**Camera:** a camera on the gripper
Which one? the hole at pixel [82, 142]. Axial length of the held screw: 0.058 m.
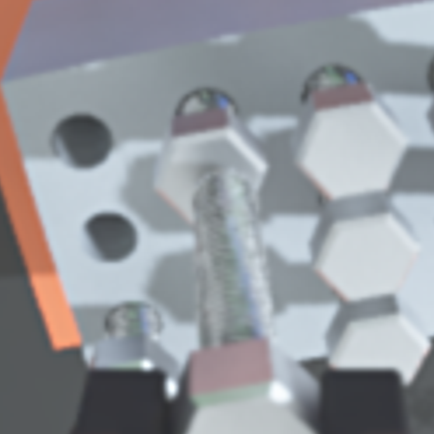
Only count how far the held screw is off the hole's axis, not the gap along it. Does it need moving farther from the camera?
Yes.

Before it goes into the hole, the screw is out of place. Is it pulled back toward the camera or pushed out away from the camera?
Pulled back

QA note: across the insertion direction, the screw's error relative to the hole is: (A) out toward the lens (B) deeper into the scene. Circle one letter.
A

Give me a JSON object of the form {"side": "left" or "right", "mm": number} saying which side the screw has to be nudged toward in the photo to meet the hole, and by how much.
{"side": "left", "mm": 24}

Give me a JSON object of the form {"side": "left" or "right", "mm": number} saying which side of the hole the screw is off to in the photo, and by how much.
{"side": "right", "mm": 24}

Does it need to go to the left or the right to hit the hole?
left
